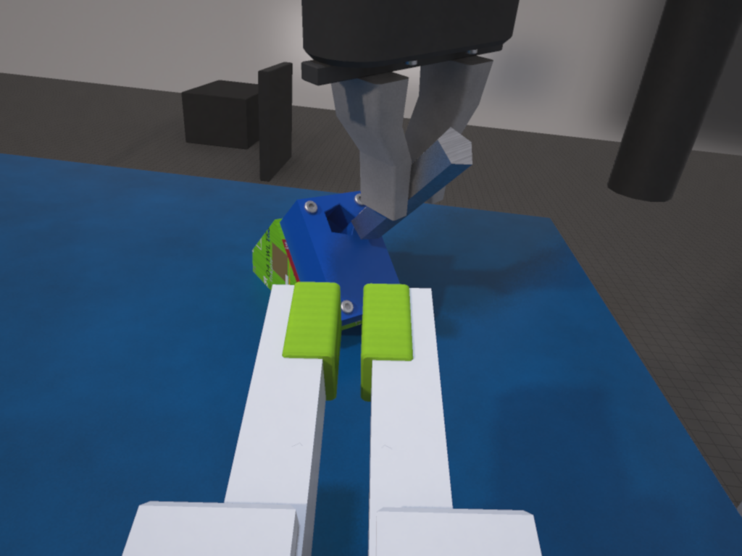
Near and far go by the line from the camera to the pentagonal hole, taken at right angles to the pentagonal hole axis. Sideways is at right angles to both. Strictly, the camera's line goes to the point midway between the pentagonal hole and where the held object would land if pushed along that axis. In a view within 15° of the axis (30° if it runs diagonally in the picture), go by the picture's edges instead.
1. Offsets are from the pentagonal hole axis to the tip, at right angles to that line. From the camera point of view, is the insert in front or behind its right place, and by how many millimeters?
Behind, 6.1 mm

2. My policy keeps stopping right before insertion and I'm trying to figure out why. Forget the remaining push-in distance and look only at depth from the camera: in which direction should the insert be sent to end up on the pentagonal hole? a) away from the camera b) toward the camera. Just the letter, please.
b

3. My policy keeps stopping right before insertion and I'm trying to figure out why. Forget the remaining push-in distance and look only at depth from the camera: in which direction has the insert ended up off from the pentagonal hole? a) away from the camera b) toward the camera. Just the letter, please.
a

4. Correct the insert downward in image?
No

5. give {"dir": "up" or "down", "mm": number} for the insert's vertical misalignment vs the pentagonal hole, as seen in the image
{"dir": "down", "mm": 11.4}

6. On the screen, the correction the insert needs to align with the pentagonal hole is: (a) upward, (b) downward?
(a) upward

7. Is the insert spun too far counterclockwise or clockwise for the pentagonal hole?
Counterclockwise

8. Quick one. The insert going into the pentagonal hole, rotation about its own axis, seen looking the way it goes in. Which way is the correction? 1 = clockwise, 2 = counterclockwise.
1
